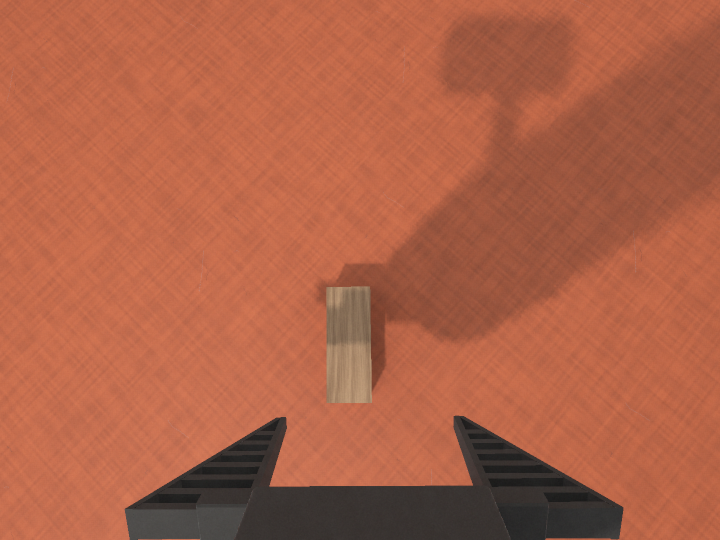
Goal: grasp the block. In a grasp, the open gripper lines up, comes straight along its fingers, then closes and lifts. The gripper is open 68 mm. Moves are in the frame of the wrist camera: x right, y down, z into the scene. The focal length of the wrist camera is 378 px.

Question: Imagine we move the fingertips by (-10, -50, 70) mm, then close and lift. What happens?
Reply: It's held firmly, and lifts cleanly.

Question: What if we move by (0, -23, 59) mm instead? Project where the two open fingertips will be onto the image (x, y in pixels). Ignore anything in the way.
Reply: (306, 339) and (427, 338)

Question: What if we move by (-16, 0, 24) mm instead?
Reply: (261, 402) and (405, 401)
